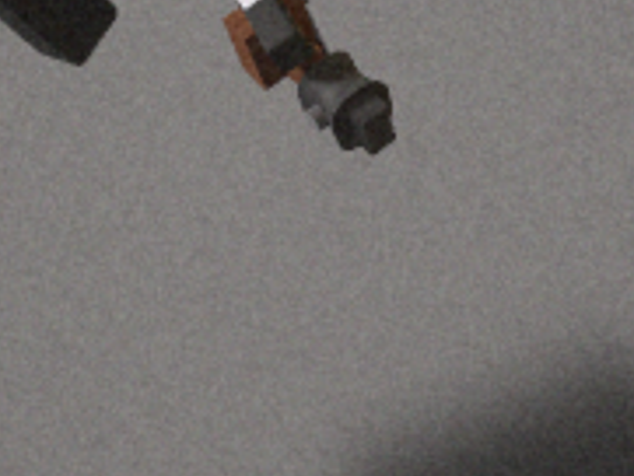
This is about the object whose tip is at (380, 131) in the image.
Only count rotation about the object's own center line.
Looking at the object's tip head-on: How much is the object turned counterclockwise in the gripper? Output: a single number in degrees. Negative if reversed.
-15.3

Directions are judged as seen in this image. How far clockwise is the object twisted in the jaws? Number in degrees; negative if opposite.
15.3
